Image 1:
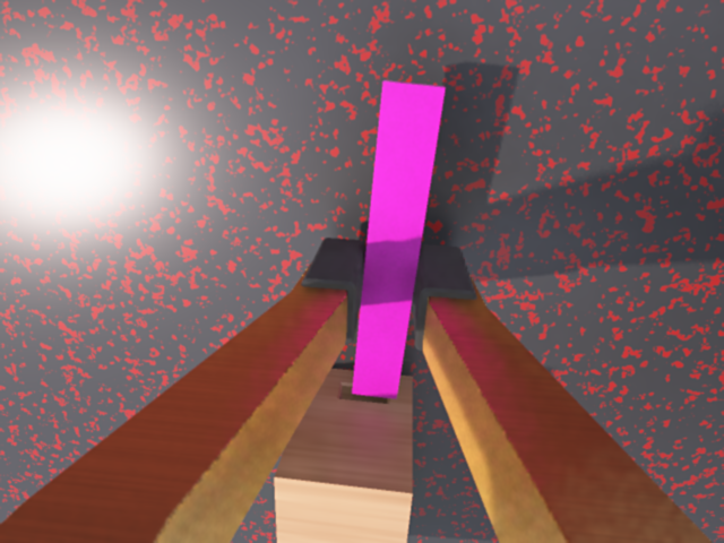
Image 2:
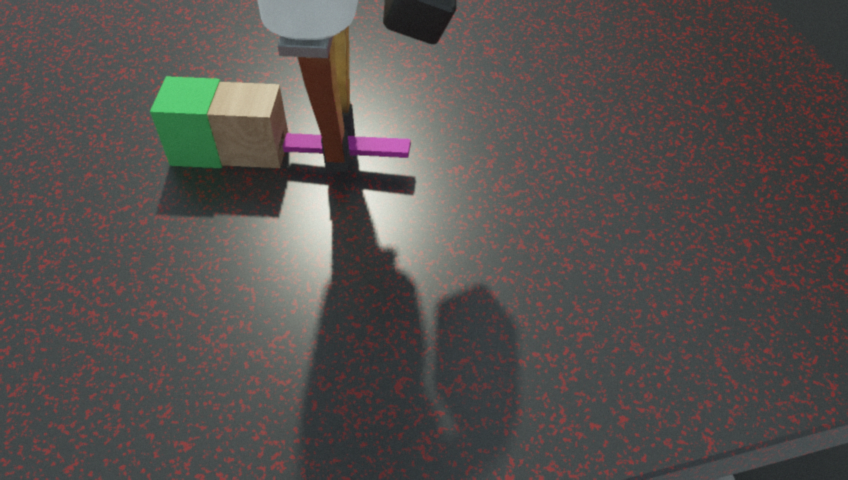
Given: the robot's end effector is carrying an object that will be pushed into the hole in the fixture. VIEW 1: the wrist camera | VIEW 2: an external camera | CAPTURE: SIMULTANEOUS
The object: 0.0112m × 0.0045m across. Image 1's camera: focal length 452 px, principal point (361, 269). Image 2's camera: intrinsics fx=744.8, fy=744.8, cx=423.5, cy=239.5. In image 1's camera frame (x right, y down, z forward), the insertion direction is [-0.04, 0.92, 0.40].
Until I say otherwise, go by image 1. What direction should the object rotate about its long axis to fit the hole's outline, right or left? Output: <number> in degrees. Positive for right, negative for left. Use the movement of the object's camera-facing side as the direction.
-1
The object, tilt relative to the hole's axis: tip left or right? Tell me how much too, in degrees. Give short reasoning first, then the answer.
Tip at (374, 390)
50 mm back along its center line: (398, 203)
If it were straight, that would be at (387, 199)
The difference has a component of 10.9 px right
At about 4.75 px/mm, that's 10.9 / 4.75 = 2.3 mm
Its tail end leans asin(2.3 / 50) = 3° that way, so its tip points left
Answer: 3° left
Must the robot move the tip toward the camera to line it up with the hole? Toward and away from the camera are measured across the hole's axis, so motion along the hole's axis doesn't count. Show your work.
Image 1: tip at (374, 390), hole at (364, 392)
Image 2: tip at (285, 142), hole at (282, 141)
Let g be the gap along the axis, d the offset away from image 1's camera, and s the offset to the right in image 1
s ≈ 2.7 mm
In image 1 it looks 0.8 mm out along the axis: 0.78 g + 0.62 d - 0.01 s = 0.8
In image 2 it looks 0.2 mm across the axis (down is positive): 0.69 d + 0.72 s = 0.2
Solving: g = 3.1 mm, d = -2.5 mm
Answer: no
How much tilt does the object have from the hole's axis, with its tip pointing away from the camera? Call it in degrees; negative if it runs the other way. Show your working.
If it were straight, the object would be seen about 52° from end-on
It's seen about 49° from end-on
Its tail end leans 52 - 49 = 3° toward the camera, so its tip points away from the camera
Answer: 3
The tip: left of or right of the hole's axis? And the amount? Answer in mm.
2.7 mm right
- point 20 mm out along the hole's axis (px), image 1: (368, 327)
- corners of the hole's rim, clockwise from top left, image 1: (342, 383), (388, 388), (387, 402), (339, 397)
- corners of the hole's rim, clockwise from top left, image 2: (283, 131), (284, 138), (280, 152), (279, 145)
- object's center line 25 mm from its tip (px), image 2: (327, 144)
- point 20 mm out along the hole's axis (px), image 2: (315, 143)
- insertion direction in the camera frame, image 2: [-1.00, -0.05, 0.04]
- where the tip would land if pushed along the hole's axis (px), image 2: (280, 142)
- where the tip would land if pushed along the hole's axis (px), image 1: (374, 399)
